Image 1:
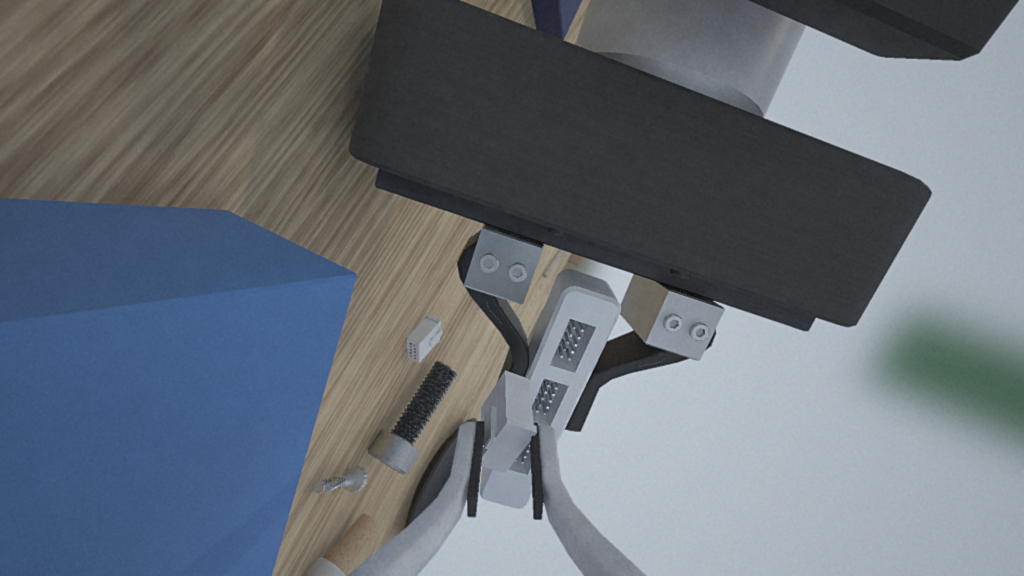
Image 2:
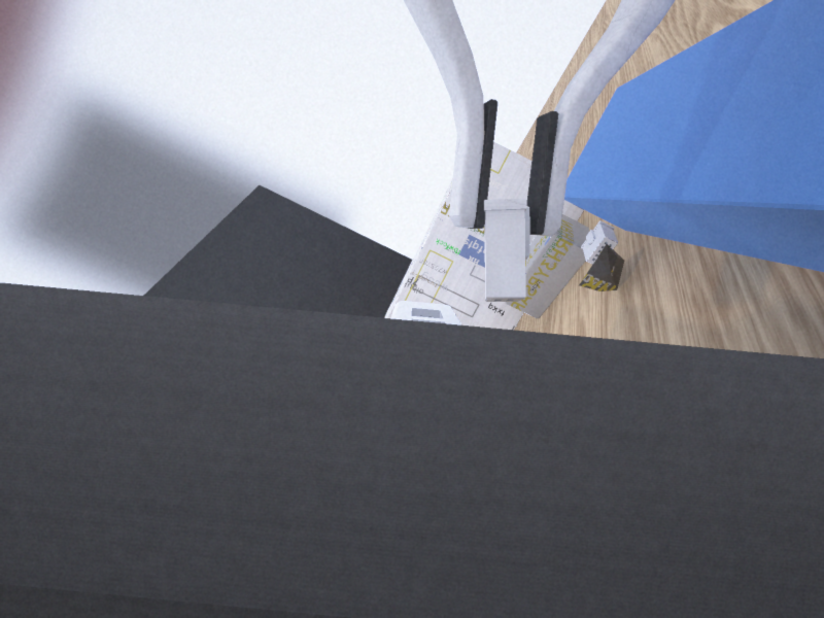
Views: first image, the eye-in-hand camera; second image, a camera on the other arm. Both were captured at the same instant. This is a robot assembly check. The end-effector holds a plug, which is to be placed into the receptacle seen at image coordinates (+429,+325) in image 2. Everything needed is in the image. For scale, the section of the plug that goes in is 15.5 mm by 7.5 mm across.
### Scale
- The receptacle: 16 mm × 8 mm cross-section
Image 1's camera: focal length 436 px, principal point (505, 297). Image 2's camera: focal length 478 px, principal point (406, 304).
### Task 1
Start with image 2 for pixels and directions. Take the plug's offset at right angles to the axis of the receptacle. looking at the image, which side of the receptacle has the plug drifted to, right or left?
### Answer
right
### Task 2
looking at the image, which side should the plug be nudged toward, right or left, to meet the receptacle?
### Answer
left
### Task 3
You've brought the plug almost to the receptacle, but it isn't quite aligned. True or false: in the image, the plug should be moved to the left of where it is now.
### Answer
True
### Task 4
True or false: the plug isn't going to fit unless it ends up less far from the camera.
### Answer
False
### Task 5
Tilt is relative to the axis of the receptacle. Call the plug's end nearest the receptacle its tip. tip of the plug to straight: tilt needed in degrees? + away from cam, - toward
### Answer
+8.1°
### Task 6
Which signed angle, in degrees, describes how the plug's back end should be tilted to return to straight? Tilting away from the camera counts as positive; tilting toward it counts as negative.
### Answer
-8.1°
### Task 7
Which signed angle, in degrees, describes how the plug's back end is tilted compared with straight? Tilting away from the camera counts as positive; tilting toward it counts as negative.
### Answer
+8.1°
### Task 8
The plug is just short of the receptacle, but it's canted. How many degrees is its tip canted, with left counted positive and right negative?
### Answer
-6.3°
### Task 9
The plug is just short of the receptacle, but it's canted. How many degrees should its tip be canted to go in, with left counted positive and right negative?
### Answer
+6.3°
